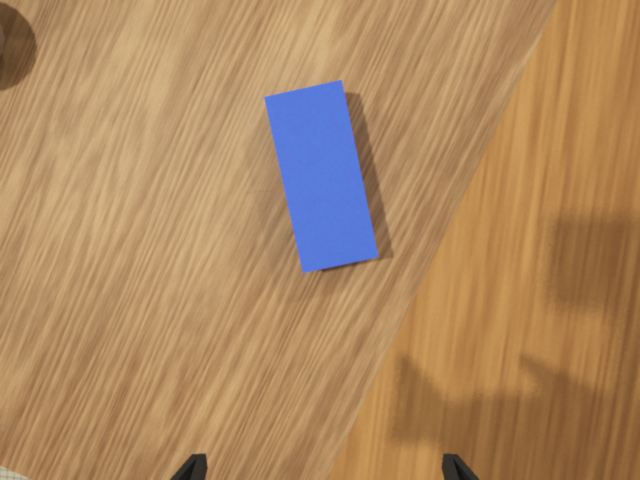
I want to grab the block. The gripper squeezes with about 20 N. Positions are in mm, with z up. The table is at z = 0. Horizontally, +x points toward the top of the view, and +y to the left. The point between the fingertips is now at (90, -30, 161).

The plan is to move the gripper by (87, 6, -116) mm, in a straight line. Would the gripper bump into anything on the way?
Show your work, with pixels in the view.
Path of the gripper's tip: (324, 460) to (311, 139)
Height above the table: 161 mm to 45 mm
Nothing is in the way.
Answer: No

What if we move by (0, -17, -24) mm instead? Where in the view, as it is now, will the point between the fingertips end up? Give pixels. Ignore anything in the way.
(384, 415)

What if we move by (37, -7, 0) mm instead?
(355, 302)
